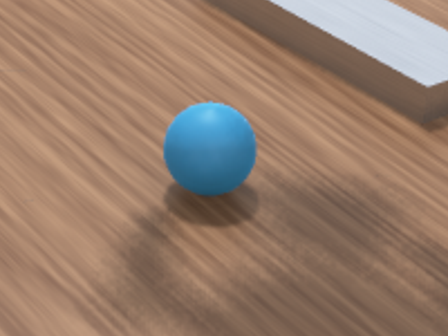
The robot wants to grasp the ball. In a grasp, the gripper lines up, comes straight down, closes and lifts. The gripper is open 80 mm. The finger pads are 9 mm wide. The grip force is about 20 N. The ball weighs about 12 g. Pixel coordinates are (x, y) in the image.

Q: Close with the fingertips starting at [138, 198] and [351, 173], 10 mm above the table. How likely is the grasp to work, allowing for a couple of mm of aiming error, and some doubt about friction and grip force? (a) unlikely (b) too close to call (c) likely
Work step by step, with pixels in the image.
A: Way in: clear.
The fingers overlap it by 18 mm from their tips.
They only catch its edge, so the first finger pushes it aside.
Answer: a
